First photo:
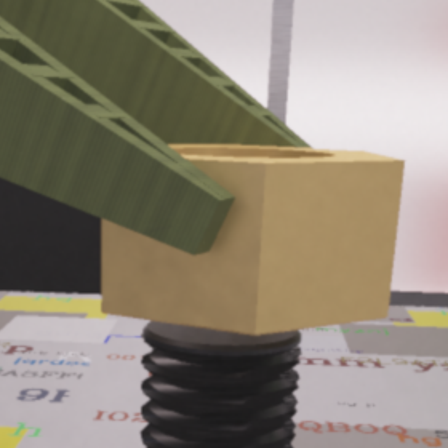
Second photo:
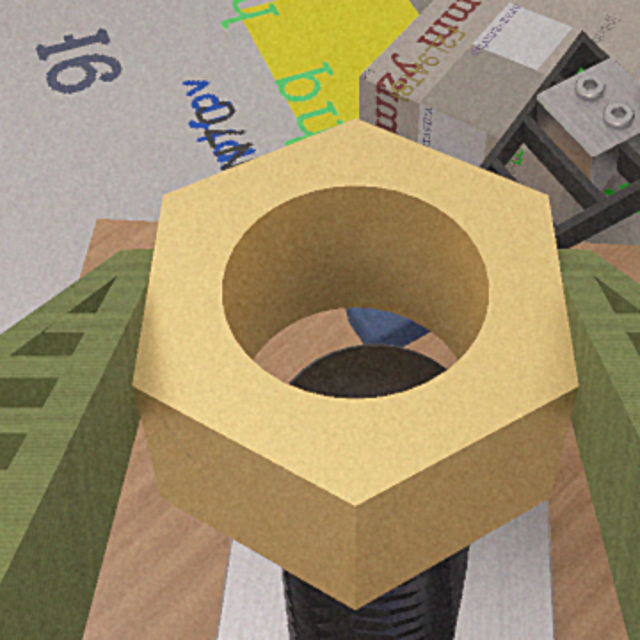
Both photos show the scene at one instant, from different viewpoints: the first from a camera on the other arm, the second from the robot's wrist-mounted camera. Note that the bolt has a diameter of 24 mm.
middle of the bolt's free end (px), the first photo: (222, 327)
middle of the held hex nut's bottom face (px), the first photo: (235, 299)
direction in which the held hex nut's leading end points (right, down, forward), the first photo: [-0.02, 0.94, 0.35]
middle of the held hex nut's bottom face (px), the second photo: (355, 402)
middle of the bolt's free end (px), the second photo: (375, 429)
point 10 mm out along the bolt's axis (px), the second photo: (376, 378)
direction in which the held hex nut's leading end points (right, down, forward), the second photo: [0.00, 0.70, 0.72]
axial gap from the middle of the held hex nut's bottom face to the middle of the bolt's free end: 3.8 mm
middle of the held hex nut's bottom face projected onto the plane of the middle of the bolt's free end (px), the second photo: (355, 421)
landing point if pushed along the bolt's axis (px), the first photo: (234, 325)

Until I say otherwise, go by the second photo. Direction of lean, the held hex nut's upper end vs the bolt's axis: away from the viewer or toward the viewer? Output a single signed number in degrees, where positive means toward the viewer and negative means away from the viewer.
0

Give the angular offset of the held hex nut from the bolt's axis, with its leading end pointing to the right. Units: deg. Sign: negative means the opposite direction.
0

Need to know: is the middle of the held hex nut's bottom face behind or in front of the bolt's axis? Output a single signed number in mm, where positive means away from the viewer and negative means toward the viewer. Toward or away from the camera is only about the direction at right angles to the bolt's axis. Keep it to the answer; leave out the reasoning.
+1.0

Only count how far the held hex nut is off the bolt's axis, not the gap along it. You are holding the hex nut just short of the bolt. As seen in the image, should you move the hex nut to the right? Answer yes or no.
Yes
